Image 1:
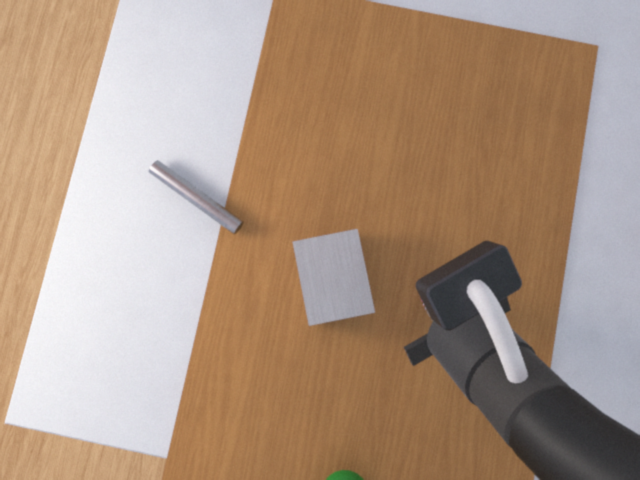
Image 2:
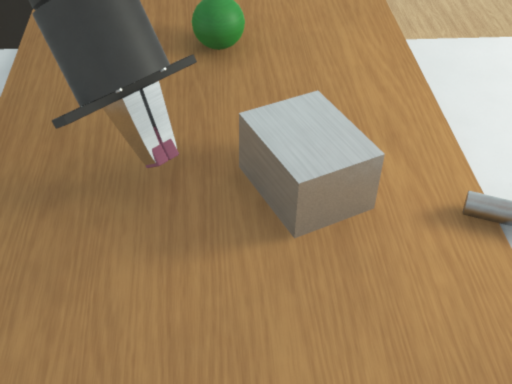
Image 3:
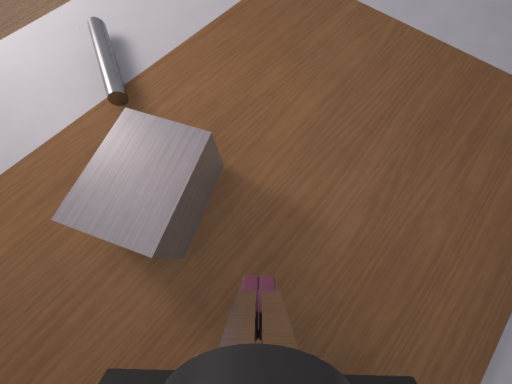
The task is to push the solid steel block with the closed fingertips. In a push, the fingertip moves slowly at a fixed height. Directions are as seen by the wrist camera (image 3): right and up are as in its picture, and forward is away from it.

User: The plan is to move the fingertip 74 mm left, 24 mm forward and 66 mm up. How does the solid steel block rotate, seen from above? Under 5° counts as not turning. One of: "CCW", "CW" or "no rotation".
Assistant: no rotation

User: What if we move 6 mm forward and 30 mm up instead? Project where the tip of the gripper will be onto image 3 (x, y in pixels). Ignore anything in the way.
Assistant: (258, 234)

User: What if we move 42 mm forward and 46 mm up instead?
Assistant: (258, 204)
